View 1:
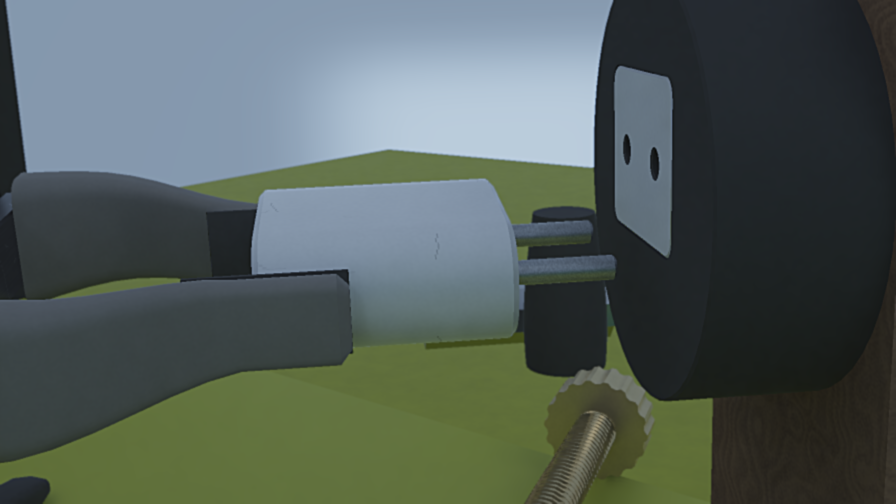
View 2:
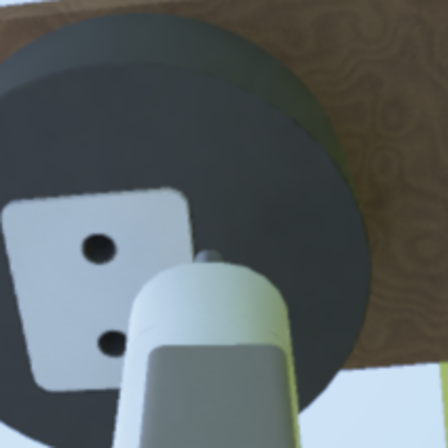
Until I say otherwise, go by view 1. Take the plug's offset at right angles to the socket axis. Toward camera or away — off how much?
2.8 mm away from the camera.
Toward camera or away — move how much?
2.8 mm toward the camera.
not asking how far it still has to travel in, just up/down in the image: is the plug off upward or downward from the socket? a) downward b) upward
a
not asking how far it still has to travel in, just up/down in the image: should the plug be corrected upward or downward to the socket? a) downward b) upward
b
